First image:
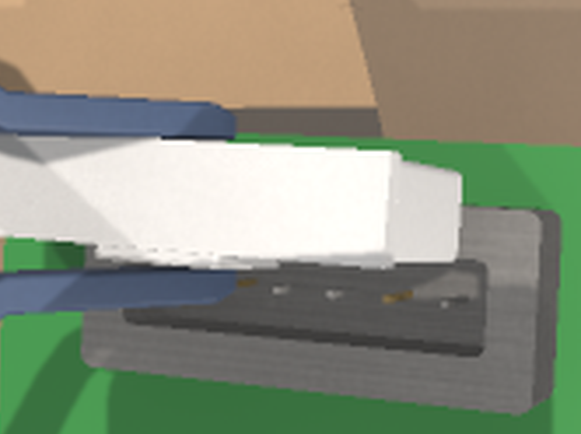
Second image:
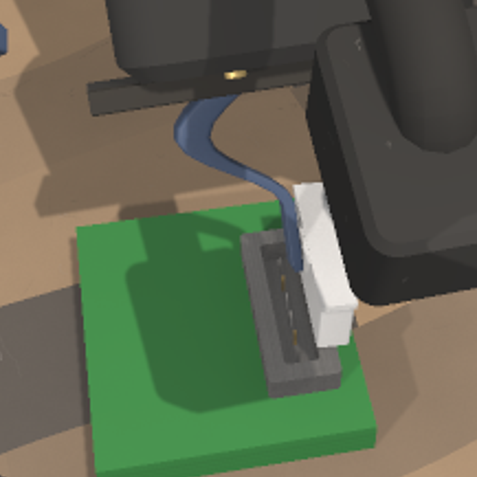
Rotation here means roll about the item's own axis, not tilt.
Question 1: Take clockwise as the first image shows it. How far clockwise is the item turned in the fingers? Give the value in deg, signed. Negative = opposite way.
4

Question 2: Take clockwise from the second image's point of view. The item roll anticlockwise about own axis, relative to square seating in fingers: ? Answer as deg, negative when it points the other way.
-4

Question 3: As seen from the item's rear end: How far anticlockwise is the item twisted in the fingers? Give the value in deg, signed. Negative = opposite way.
-4

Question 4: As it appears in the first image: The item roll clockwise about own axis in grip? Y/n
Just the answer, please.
yes
